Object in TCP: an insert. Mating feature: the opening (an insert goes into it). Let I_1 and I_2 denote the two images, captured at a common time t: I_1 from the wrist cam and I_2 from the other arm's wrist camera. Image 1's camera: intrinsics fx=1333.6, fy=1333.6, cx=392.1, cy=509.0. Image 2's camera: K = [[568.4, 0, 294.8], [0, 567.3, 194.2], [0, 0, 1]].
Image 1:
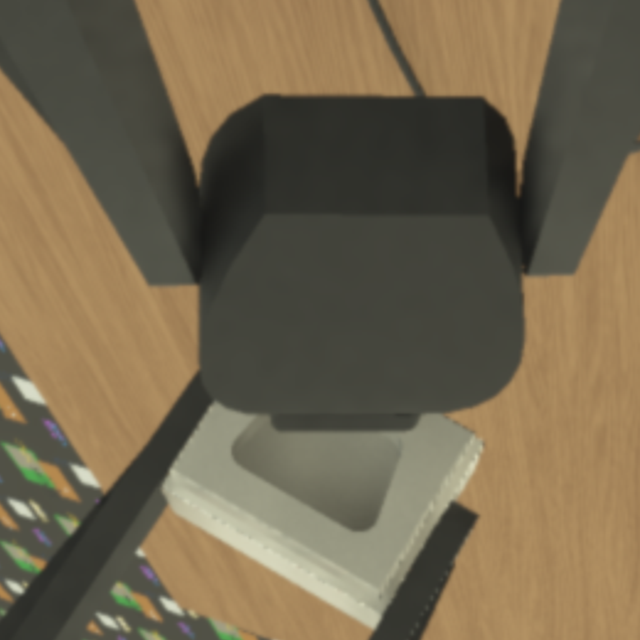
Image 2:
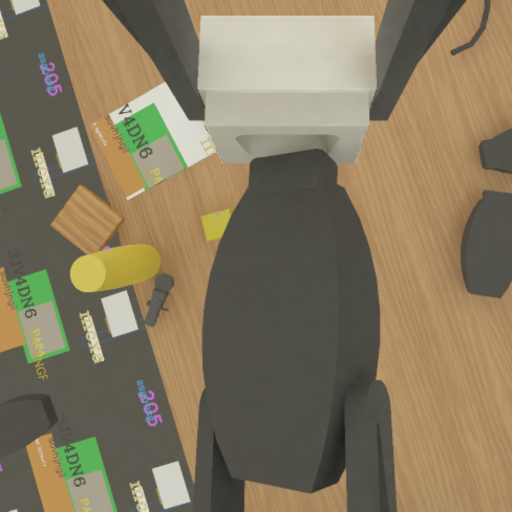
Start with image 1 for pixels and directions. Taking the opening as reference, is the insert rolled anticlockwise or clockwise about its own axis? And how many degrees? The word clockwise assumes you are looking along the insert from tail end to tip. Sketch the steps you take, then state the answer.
Across its tip, its midline runs from (275, 387) to (411, 386)
Matched to the opening, that would run from (285, 353) to (402, 421)
So it's rolled about 32° anticlockwise
Answer: 32° anticlockwise

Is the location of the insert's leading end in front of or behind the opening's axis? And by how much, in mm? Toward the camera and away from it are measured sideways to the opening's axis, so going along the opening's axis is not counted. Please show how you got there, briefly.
Image 1: tip at (343, 387), opening at (323, 450)
Image 2: tip at (297, 161), opening at (287, 146)
Let g be the gap along the axis, d the offset away from image 1's camera, and s the offset to the right in image 1
s ≈ 2.8 mm
In image 1 it looks 8.7 mm out along the axis: 0.26 g + 0.96 d - 0.03 s = 8.7
In image 2 it looks 3.5 mm out along the axis: 0.95 g + 0.28 d + 0.17 s = 3.5
Solving: g = 0.5 mm, d = 9.0 mm
Answer: 9.0 mm behind

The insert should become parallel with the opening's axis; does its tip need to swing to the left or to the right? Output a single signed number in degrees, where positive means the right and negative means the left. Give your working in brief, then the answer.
Tip at (343, 387)
50 mm back along its center line: (363, 245)
If it were straight, that would be at (346, 235)
The difference has a component of 16.7 px to the right
At about 9.86 px/mm, that's 16.7 / 9.86 = 1.7 mm
Its tail end leans asin(1.7 / 50) = 2° that way, so its tip points to the left
Answer: +2

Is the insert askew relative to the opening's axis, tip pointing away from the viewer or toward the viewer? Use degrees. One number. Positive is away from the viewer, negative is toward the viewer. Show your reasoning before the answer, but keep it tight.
If it were straight, the insert would be seen about 18° from end-on
It's seen about 17° from end-on
Its tail end leans 18 - 17 = 1° toward the viewer, so its tip points away from the viewer
Answer: +1
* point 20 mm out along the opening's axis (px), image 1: (322, 408)
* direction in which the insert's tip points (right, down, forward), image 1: [-0.08, 0.20, 0.98]
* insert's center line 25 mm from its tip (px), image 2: (293, 265)
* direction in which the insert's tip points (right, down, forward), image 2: [0.04, -0.97, 0.24]
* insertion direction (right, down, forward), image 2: [0.00, -0.97, 0.24]
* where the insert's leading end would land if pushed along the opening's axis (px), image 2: (297, 158)
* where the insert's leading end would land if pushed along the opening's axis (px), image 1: (343, 388)

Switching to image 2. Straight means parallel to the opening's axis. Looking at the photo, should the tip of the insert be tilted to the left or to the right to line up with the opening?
To the left.

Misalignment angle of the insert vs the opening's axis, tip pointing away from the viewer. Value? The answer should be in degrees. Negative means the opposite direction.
0
